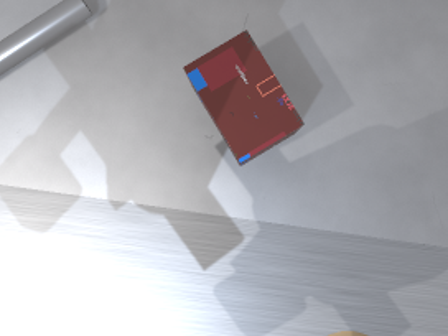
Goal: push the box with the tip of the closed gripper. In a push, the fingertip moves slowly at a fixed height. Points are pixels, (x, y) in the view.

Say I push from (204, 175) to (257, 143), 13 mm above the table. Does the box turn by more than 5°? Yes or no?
Yes
